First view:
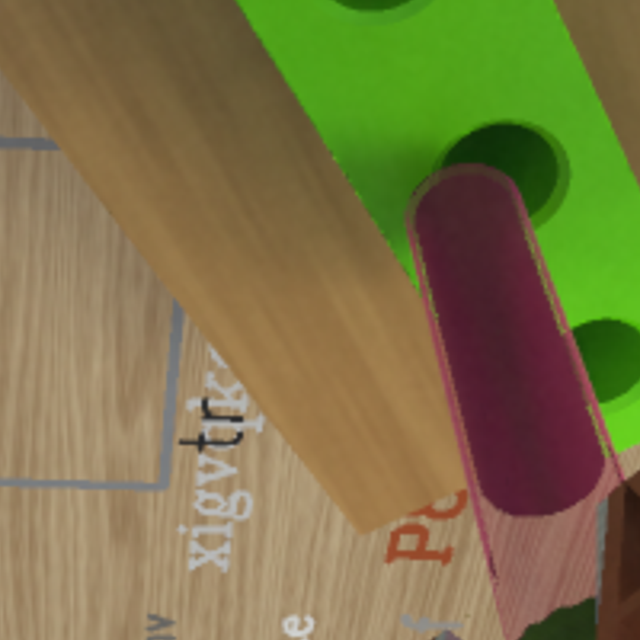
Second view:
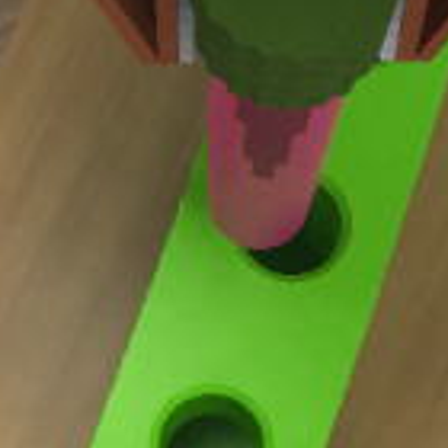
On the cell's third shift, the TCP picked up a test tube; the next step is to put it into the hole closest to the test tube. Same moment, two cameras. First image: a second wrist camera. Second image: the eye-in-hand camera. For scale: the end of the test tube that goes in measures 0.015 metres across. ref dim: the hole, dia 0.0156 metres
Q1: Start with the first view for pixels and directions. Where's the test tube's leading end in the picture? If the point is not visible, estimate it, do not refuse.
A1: [462, 210]
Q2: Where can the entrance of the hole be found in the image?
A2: [500, 181]
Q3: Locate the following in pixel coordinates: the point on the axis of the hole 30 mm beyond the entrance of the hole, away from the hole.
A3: [548, 315]
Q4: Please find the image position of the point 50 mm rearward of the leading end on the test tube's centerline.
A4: [542, 473]
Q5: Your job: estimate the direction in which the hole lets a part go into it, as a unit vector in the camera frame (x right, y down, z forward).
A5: [-0.21, -0.72, 0.66]
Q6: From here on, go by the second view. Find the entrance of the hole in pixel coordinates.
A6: [291, 222]
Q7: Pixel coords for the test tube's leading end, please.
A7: [258, 200]
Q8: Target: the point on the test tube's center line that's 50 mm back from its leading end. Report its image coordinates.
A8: [275, 98]
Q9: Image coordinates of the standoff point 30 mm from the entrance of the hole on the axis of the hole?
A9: [305, 172]
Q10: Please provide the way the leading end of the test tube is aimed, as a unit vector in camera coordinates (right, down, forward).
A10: [0.00, 0.24, 0.97]
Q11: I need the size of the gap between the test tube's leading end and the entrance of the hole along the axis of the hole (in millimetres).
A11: 3.4 mm
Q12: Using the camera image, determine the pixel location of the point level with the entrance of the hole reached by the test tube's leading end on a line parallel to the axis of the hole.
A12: [257, 206]
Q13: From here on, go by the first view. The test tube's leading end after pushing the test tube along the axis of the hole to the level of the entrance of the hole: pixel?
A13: [458, 197]
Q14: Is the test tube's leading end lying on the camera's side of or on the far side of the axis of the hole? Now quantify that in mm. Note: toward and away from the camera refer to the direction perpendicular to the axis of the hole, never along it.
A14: Far side, 0.2 mm
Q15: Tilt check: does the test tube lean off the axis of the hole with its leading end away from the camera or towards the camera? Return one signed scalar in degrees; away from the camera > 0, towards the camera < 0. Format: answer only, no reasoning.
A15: 0
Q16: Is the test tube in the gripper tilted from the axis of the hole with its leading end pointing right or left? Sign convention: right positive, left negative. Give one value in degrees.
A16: 0
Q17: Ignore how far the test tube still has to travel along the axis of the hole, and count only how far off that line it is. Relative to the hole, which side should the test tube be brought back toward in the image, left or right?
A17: Right
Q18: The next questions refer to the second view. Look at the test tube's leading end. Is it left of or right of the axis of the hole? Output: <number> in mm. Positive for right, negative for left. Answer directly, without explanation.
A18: -5.1
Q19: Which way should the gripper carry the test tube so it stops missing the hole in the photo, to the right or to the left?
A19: It should carry it to the right.
